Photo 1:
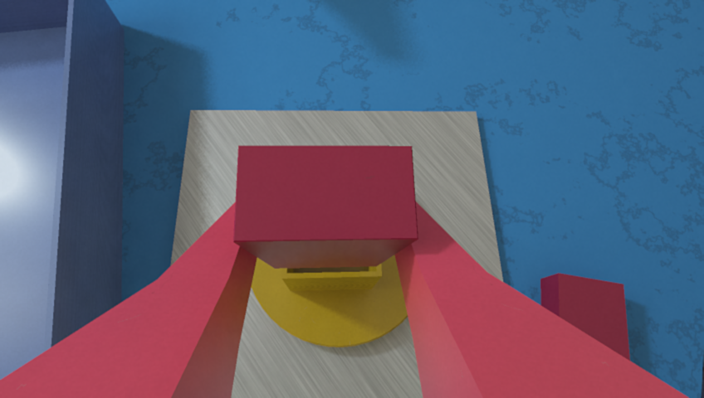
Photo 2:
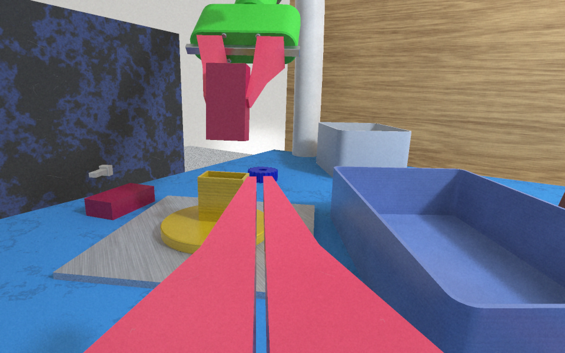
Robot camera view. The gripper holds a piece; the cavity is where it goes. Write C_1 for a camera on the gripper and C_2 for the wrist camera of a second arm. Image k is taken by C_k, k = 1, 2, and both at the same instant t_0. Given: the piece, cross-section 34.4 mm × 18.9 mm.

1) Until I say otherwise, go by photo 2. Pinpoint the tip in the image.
[227, 140]
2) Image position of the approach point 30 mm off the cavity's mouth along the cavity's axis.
[223, 142]
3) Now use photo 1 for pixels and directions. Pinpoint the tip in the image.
[325, 239]
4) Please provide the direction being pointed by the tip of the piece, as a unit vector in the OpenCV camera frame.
[-0.07, 0.26, 0.96]
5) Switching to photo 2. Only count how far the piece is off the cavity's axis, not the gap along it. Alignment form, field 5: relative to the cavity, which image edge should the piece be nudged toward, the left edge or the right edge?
Left edge
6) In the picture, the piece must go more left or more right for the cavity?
More left
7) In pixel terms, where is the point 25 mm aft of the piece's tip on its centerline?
[228, 111]
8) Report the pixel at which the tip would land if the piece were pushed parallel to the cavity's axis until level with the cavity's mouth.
[228, 173]
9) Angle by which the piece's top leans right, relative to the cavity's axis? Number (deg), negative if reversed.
1
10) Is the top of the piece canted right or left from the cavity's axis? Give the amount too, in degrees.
1° right
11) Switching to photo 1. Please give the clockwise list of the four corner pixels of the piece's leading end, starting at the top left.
[276, 213], [374, 212], [376, 266], [274, 268]
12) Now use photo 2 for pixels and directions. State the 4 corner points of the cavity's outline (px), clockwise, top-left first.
[200, 176], [208, 171], [246, 173], [241, 179]
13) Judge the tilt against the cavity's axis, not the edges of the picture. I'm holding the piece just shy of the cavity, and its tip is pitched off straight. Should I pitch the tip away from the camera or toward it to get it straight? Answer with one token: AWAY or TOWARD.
AWAY
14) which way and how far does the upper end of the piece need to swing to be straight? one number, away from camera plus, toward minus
-6°
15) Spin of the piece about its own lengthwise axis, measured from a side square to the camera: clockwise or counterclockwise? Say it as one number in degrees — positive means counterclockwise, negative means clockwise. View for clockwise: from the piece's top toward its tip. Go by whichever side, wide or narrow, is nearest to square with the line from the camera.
-15
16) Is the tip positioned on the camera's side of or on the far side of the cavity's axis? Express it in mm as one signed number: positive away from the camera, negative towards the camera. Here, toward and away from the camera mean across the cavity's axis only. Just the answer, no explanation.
3.9
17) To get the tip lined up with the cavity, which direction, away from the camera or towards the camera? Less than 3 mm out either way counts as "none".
Towards
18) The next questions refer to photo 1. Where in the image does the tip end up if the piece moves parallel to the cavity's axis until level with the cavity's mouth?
[326, 258]
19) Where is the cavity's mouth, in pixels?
[331, 246]
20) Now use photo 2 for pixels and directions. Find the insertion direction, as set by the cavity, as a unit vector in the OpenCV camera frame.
[-0.03, 0.97, 0.25]
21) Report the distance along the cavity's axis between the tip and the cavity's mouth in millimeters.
31.3 mm
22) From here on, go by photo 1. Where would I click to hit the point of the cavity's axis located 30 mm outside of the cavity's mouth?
[332, 227]
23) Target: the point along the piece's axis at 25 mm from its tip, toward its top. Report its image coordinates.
[326, 227]
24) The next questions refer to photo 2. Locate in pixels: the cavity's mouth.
[224, 175]
